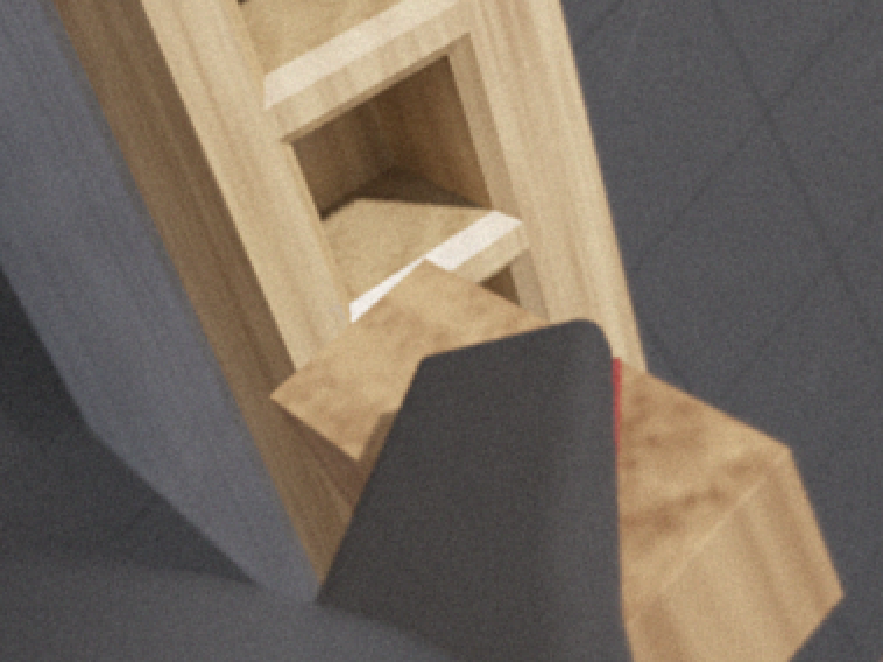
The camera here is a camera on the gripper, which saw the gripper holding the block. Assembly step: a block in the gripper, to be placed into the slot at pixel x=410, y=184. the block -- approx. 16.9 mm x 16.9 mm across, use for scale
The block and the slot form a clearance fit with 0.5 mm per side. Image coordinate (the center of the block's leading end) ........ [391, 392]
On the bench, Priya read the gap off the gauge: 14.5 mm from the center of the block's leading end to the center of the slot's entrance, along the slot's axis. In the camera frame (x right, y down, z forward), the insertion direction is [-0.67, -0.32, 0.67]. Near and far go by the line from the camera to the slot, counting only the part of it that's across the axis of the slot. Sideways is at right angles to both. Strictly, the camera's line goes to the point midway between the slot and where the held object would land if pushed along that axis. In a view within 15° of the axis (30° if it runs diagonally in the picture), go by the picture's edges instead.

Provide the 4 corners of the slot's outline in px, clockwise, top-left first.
[301, 148], [459, 57], [505, 216], [361, 310]

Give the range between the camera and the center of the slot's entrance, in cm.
13.4 cm

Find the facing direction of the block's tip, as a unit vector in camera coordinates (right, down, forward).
[-0.67, -0.32, 0.67]

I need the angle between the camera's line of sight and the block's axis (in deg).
43°

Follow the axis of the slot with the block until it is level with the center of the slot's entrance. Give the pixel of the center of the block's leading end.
[301, 332]

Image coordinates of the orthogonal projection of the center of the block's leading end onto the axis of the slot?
[507, 231]

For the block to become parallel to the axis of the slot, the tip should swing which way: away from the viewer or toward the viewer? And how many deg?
0°

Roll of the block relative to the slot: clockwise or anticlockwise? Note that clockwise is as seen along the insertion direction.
Anticlockwise

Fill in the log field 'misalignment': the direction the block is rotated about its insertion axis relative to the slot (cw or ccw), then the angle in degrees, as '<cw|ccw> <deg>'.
ccw 10

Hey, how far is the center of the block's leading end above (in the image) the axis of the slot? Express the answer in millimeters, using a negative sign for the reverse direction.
-17

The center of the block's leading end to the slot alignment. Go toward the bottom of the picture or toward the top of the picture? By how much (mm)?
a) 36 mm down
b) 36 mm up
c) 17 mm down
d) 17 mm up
d

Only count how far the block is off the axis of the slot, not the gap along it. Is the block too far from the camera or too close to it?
Too close to the camera, by 2 mm.

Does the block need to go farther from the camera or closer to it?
Farther from the camera, by 2 mm.

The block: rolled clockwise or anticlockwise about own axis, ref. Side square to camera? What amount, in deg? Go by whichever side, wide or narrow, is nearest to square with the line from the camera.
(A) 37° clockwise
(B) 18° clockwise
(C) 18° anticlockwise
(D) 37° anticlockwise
B

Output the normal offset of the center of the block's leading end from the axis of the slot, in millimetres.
17 mm
